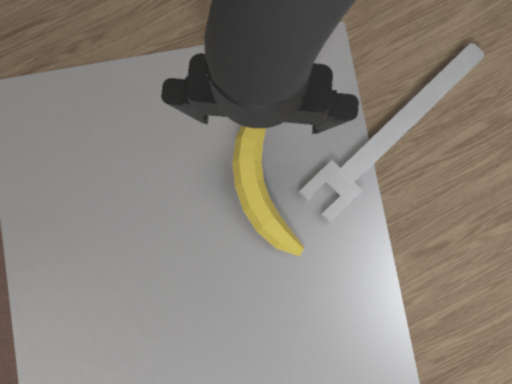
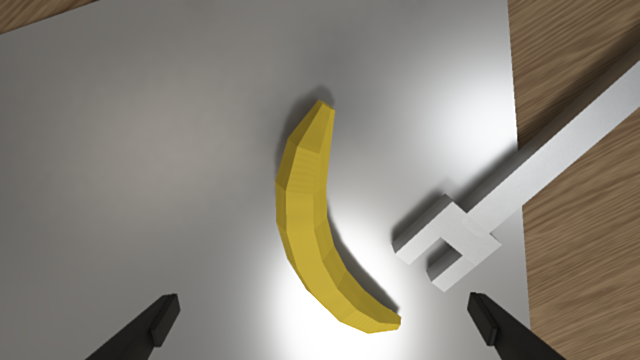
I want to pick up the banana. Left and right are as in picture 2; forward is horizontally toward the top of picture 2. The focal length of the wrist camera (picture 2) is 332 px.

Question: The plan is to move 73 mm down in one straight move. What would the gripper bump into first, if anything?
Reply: Nothing

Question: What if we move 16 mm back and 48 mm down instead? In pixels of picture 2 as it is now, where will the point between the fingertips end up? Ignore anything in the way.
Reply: [322, 257]

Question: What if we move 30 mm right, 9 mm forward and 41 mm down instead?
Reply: [391, 218]

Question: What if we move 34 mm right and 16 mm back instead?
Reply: [420, 336]

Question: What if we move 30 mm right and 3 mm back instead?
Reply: [413, 309]

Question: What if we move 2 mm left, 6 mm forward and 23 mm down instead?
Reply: [316, 247]

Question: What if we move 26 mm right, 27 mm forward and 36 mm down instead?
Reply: [386, 184]
